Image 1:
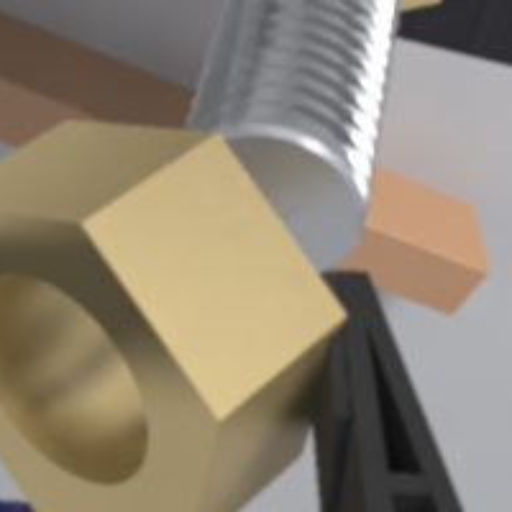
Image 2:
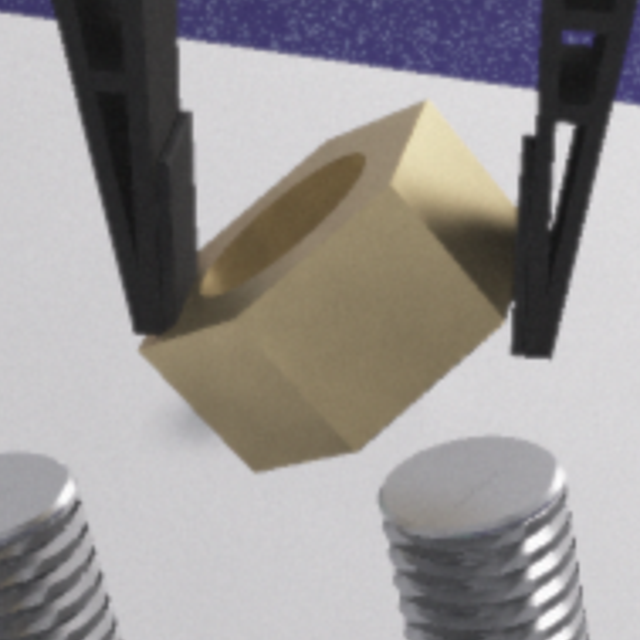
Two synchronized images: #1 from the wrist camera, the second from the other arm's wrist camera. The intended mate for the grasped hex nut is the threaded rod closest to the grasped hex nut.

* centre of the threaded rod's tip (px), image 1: (265, 211)
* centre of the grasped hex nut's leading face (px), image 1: (186, 285)
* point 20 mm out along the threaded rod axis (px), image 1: (232, 349)
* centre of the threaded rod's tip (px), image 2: (469, 479)
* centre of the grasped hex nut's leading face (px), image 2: (396, 352)
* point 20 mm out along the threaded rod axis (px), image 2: (438, 303)
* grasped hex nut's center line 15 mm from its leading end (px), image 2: (296, 239)
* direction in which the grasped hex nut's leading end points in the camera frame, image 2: [0.58, 0.69, 0.45]
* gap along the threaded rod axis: 1.4 cm
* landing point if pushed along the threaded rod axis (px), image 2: (420, 476)
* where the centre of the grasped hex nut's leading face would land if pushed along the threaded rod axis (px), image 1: (212, 190)

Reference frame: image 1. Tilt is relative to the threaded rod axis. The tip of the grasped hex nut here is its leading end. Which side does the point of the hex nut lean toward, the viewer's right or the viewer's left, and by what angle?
The viewer's right, 29°

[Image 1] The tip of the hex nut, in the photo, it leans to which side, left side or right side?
right

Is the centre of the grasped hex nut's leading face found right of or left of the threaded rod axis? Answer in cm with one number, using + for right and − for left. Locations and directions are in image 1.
-0.5

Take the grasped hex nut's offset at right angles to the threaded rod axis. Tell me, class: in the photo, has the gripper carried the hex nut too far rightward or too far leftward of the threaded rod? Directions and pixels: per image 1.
It has carried it too far leftward.

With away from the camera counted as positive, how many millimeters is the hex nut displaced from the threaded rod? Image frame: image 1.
-1 mm

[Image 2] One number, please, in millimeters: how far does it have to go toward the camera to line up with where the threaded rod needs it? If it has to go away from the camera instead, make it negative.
+2 mm

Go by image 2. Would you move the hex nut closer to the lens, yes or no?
Yes
